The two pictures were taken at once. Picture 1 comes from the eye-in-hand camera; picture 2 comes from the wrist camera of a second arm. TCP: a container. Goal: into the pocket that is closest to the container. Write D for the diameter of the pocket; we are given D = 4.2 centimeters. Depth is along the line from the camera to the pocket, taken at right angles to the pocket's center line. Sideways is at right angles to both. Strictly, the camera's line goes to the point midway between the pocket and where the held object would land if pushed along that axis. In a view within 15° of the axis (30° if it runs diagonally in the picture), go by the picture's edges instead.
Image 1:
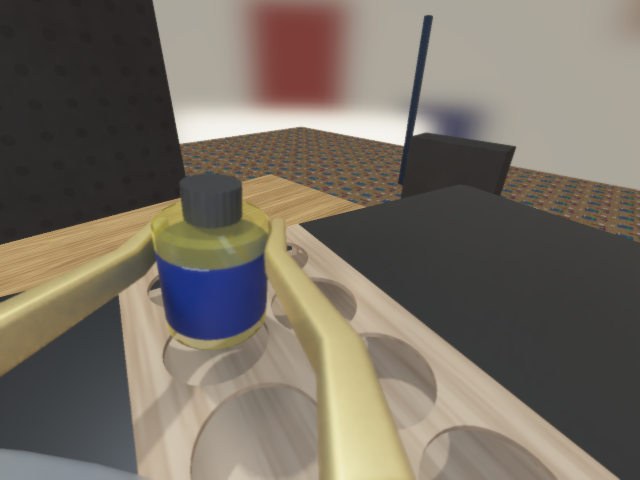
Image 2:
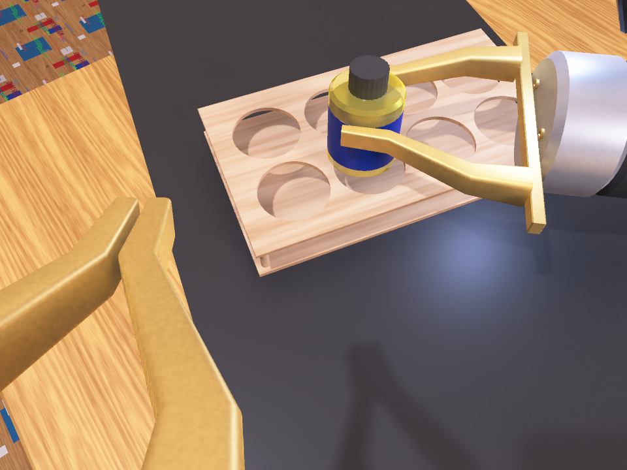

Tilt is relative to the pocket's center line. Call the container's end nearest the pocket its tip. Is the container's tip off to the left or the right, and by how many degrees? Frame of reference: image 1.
The left, 5°
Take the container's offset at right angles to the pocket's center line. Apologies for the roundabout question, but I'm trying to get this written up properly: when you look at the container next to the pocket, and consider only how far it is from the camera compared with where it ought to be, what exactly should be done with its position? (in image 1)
Move it closer to the camera
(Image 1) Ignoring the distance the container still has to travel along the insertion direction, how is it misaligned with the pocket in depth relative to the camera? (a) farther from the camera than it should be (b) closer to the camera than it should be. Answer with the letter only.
a
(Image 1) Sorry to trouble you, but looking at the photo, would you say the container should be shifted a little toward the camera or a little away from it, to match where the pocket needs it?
toward
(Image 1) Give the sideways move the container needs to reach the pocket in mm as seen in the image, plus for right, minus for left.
-2.1 mm
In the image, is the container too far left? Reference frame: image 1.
No
